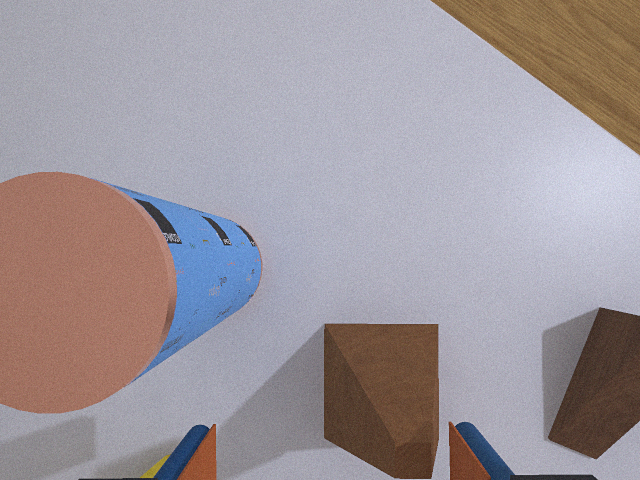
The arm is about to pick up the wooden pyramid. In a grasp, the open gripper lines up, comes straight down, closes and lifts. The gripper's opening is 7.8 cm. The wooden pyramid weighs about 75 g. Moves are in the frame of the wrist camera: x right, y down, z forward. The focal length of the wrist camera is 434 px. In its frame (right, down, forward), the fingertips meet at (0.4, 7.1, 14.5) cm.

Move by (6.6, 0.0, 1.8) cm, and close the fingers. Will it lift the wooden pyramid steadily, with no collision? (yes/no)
no

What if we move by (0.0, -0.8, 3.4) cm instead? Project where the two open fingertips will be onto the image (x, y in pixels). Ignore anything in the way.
(236, 392) and (424, 390)

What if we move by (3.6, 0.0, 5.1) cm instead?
(322, 397) and (495, 395)
